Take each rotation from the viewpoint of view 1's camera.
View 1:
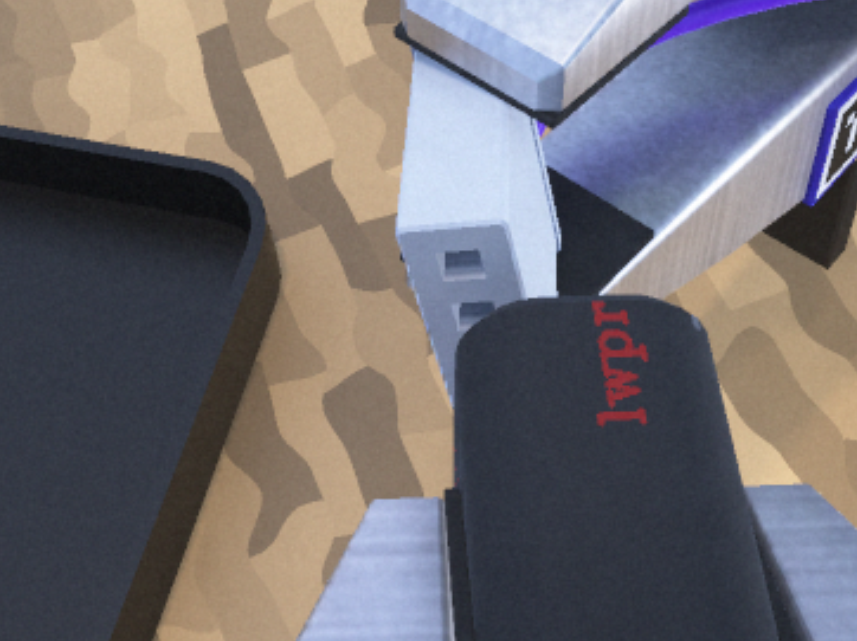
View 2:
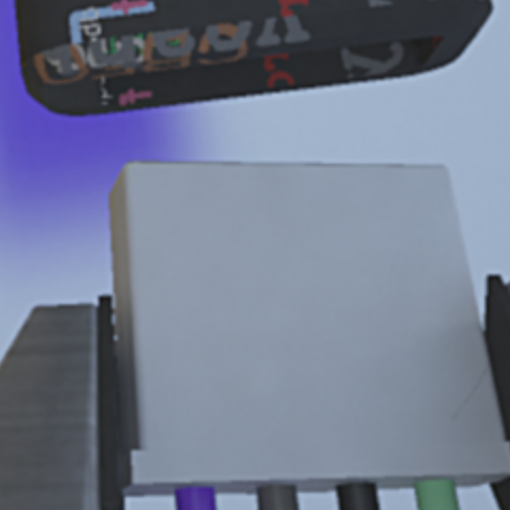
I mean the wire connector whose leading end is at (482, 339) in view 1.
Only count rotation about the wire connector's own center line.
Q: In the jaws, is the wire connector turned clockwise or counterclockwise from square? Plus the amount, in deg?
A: 11° counterclockwise
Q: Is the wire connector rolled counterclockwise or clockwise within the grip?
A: counterclockwise
